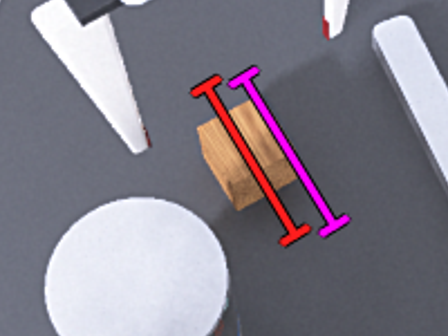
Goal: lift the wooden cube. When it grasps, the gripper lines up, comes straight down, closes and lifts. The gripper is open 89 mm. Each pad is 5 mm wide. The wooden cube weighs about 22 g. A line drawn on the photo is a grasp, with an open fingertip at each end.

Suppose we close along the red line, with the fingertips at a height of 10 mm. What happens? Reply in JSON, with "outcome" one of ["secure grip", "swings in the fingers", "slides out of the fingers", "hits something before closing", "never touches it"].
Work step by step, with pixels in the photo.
Open fingertips: [206, 86] and [295, 235]
Way in: clear.
The fingers overlap it by 23 mm from their tips.
Width at the pads: 32 mm
Once gripped, the pads press on it head-on.
Weight: about 22 g
Center of mass: [248, 153], 0 mm horizontally from the middle of where it's gripped
The pads can hold that.
Answer: {"outcome": "secure grip"}
